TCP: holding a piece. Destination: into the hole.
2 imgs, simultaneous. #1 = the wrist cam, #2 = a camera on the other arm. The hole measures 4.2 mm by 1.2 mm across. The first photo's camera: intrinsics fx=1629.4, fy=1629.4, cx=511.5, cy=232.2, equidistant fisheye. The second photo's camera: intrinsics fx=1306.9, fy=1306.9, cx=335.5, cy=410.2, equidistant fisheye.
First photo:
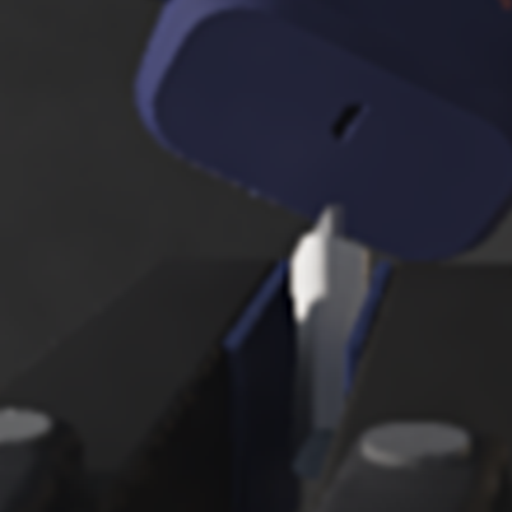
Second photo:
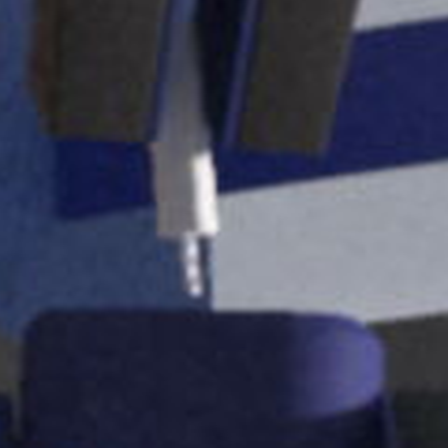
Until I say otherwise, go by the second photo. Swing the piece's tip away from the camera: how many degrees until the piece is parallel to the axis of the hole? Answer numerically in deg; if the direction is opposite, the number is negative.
-5
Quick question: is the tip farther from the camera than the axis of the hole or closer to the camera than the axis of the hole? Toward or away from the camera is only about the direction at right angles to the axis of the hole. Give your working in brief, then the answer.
The second photo: tip at (193, 294), hole at (198, 316)
The first photo: tip at (327, 220), hole at (346, 121)
Let g be the gap along the axis, d the offset away from the second photo's camera, and s the offset to the right in the second photo
s ≈ -0.6 mm
In the second photo it looks 2.2 mm out along the axis: 1.0 g - 0.1 d = 2.2
In the first photo it looks 8.5 mm out along the axis: 0.61 g + 0.79 d - 0.03 s = 8.5
Solving: g = 3.0 mm, d = 8.4 mm
Answer: farther
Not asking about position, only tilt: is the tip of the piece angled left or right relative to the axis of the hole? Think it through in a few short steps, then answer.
Tip at (193, 294)
20 mm back along its center line: (177, 100)
If it were straight, that would be at (204, 103)
The difference has a component of 27.1 px left
At about 9.72 px/mm, that's 27.1 / 9.72 = 2.8 mm
Its back end leans asin(2.8 / 20) = 8° that way, so its tip points right
Answer: right
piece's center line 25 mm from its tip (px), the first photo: (333, 429)
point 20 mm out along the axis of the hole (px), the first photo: (310, 284)
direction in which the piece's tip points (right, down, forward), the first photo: [-0.10, -0.62, 0.78]
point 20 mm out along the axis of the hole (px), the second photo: (209, 111)
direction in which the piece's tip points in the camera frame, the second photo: [0.09, 0.99, 0.07]
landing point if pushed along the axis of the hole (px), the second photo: (192, 324)
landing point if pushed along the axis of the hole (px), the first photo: (332, 197)
